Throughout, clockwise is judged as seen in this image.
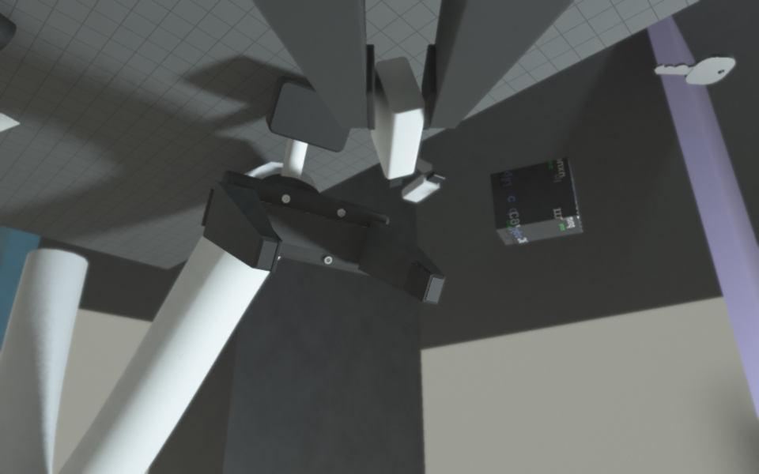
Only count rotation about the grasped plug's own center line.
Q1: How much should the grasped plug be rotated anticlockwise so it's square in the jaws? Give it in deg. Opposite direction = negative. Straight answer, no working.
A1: -17

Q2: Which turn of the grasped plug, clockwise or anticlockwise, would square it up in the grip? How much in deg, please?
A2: clockwise, 17°
